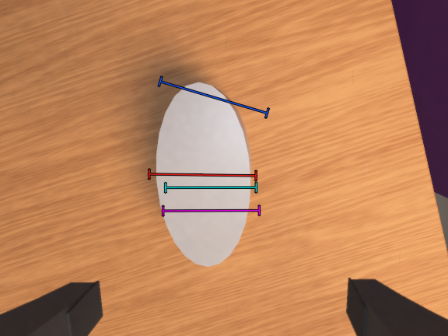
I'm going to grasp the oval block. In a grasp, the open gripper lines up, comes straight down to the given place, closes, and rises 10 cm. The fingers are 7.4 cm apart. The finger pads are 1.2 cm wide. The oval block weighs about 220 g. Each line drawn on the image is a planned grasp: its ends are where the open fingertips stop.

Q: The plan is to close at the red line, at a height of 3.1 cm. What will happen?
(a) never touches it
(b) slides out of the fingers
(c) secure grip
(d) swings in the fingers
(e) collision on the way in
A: c
